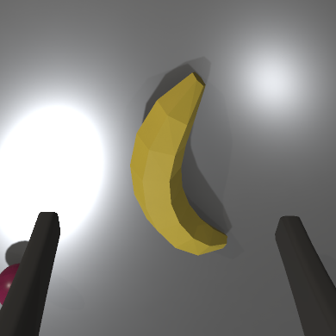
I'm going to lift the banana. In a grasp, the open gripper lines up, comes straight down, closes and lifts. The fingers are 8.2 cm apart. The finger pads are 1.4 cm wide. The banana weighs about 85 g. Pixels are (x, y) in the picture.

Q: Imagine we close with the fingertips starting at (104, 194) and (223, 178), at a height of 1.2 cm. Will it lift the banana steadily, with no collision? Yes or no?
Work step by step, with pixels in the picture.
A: Way in: clear.
The fingers overlap it by 1.7 cm from their tips.
Width at the pads: 3.3 cm
Once gripped, the pads press on it head-on.
Weight: about 85 g
Center of mass: (171, 187), 0.9 cm horizontally from the middle of where it's gripped
The pads can hold that.
Answer: Yes
